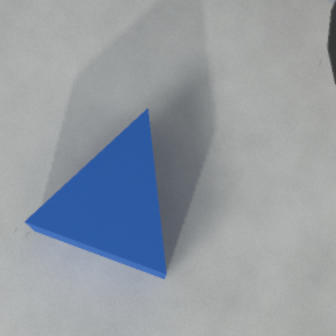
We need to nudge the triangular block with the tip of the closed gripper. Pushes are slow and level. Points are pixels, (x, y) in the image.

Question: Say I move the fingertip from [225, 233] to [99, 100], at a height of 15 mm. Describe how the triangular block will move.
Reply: It slides, and turns counterclockwise by about 30° (seen from above).
